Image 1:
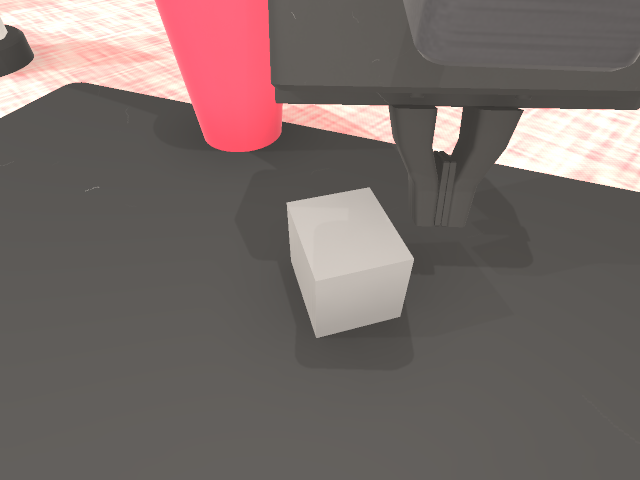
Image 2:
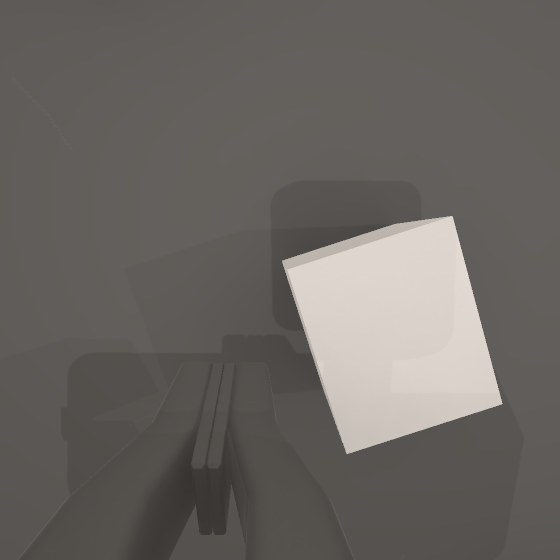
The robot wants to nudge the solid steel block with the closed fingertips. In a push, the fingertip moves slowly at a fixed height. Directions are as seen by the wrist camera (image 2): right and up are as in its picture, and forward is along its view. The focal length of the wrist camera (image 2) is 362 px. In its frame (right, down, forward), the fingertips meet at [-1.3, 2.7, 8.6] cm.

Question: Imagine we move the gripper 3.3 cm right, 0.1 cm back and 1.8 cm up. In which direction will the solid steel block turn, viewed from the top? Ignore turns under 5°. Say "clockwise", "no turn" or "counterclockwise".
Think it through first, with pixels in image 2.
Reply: The push goes from [226, 394] to [365, 319].
In image 2, it goes mostly right.
The center of mass is at [374, 320]. Projected to the push's height, it's at [387, 331].
The push's line passes above the center of mass.
Pushing right, above the center of mass, turns it clockwise.
Answer: clockwise

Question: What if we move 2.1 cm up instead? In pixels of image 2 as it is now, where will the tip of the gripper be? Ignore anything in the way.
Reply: [226, 306]

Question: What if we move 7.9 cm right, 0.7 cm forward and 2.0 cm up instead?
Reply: [542, 307]

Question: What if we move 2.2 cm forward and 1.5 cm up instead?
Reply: [237, 321]
